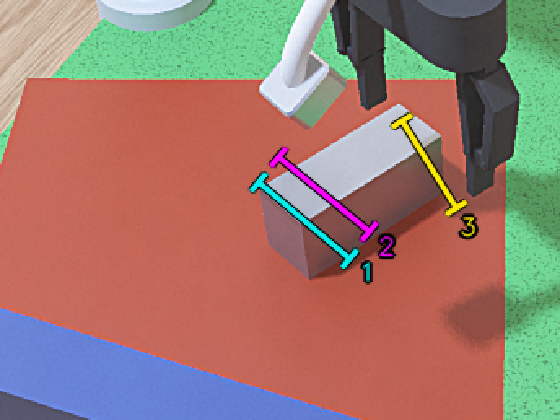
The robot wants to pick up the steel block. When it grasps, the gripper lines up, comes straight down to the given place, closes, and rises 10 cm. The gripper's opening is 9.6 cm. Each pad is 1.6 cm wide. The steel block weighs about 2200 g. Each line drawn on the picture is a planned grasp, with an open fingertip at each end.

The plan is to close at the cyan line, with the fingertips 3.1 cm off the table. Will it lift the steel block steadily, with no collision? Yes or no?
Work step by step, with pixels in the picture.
Open fingertips: [258, 182] and [349, 258]
Way in: clear.
The fingers overlap it by 2.3 cm from their tips.
Width at the pads: 4.4 cm
Once gripped, the pads press on it head-on.
Weight: about 2200 g
Center of mass: [354, 190], 4.4 cm horizontally from the middle of where it's gripped
That's more twist than the pads can resist.
Answer: No
